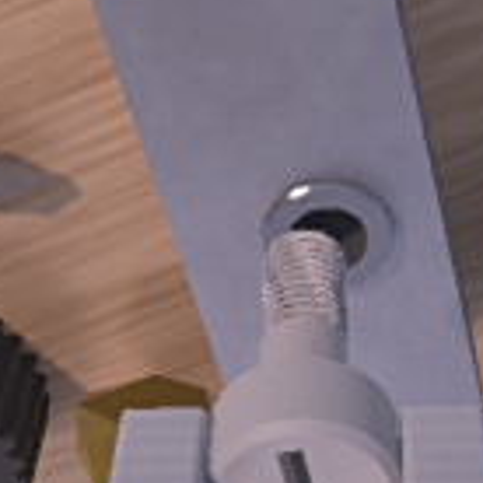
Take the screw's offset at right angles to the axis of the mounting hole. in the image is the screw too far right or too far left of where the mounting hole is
too far left
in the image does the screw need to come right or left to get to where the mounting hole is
right
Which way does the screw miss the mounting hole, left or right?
left
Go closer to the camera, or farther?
Farther.
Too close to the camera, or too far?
Too close.
